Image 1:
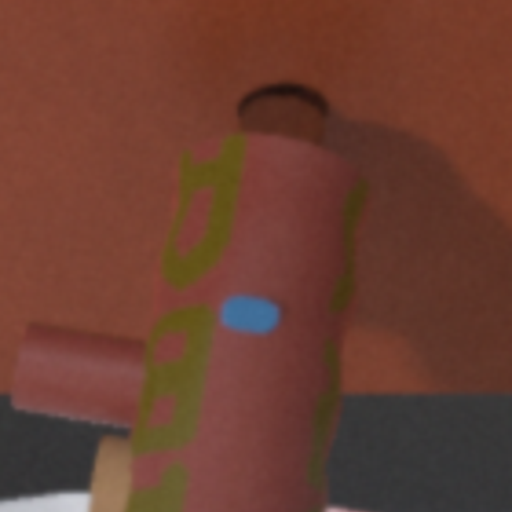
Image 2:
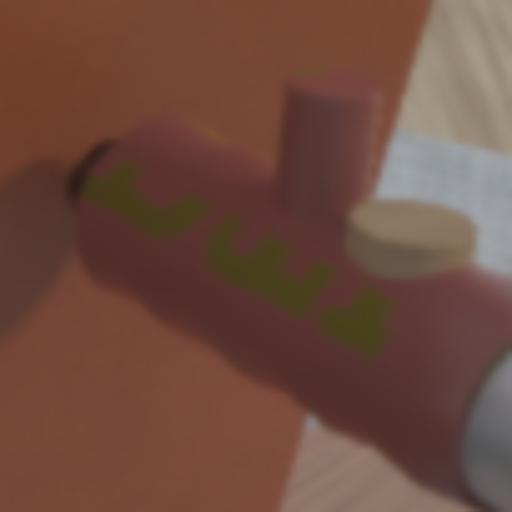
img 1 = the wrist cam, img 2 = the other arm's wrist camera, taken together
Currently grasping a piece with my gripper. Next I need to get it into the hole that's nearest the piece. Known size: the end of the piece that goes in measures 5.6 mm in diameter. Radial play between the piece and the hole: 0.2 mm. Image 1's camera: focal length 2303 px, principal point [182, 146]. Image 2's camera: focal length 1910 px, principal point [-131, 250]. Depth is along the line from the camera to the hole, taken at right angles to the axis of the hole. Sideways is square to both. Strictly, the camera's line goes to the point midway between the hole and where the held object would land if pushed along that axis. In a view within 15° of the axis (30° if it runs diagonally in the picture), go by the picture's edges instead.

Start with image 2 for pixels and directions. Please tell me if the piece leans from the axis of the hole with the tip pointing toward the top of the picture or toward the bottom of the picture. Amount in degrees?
Down, 6°
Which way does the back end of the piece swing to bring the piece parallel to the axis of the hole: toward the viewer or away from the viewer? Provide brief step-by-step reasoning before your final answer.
Tip at [107, 182]
30 mm back along its center line: [425, 356]
If it were straight, that would be at [432, 430]
The difference has a component of 42.8 px toward the viewer
At about 8.29 px/mm, that's 42.8 / 8.29 = 5.2 mm
Its back end leans asin(5.2 / 30) = 10° that way, so its tip points away from the viewer
=> Away
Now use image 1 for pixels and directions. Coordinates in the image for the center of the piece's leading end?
[283, 118]
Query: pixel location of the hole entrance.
[283, 109]
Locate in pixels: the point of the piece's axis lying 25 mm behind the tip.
[225, 470]
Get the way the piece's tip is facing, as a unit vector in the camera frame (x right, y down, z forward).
[0.16, -0.85, 0.50]
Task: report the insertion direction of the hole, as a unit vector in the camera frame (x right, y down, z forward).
[-0.03, -0.83, 0.56]
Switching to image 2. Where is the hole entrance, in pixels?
[101, 177]
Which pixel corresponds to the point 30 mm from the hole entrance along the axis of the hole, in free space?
[424, 423]
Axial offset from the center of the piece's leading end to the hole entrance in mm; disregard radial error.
0.7 mm
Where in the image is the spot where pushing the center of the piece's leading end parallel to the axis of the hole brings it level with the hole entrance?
[101, 177]
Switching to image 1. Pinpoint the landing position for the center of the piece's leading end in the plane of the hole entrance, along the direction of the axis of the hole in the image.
[283, 109]
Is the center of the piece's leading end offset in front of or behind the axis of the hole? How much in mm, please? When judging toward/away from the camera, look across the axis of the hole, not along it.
0.0 mm
